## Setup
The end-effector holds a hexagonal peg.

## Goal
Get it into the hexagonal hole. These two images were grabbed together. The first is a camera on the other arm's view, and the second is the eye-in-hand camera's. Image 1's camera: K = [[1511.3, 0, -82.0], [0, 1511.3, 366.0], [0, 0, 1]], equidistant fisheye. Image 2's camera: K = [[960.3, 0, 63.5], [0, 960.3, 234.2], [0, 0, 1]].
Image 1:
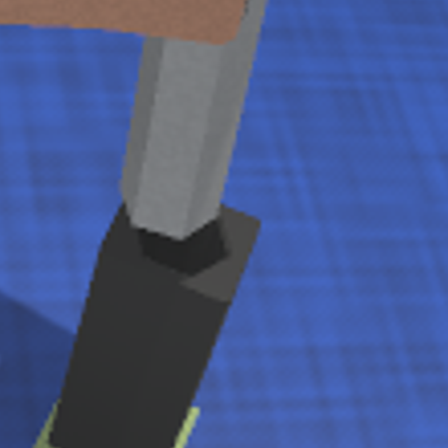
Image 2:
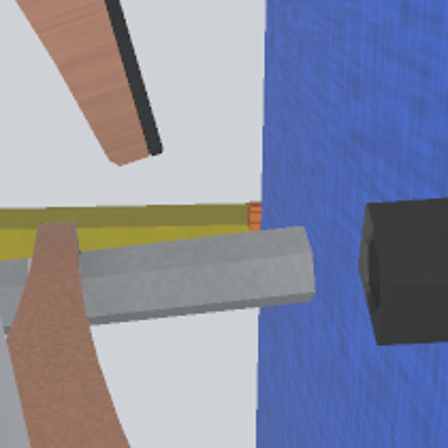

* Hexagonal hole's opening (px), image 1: [182, 235]
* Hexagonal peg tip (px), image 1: [168, 202]
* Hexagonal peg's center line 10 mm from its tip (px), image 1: [184, 119]
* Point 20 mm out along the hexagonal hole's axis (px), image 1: [232, 79]
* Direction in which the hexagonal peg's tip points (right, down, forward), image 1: [-0.02, 0.61, 0.79]
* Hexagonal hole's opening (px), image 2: [371, 274]
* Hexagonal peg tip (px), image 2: [306, 263]
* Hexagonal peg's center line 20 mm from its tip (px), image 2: [131, 283]
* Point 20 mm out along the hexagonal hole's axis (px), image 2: [199, 284]
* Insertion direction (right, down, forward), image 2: [0.99, -0.07, -0.12]
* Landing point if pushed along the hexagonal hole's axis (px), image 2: [378, 259]
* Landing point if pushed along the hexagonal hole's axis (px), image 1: [150, 260]
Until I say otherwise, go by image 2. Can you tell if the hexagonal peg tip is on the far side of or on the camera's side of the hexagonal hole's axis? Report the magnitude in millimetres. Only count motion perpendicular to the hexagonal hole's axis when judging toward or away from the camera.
4.5 mm to the camera's side
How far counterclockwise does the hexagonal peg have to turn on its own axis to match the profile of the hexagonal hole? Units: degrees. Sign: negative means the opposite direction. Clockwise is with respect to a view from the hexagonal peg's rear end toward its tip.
-4
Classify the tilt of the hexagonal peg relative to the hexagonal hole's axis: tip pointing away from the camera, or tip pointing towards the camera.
Away
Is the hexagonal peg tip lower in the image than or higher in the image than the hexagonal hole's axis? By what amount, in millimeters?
1.7 mm higher
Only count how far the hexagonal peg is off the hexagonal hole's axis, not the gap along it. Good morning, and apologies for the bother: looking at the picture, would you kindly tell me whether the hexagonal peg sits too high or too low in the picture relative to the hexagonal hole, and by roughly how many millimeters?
Too high, by 1.7 mm
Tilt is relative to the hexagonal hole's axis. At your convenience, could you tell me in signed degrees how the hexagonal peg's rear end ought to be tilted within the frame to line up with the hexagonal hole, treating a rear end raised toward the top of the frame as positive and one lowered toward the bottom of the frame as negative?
+3°
